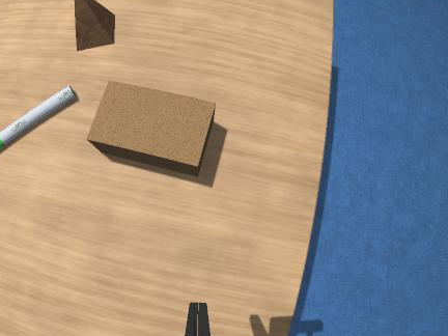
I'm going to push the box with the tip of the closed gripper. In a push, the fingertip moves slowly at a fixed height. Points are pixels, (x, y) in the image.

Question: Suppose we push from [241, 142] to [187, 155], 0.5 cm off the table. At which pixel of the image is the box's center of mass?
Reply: [153, 128]

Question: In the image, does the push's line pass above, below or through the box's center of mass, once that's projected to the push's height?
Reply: Below it

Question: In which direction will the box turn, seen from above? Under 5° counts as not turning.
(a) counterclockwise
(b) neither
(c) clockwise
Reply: c
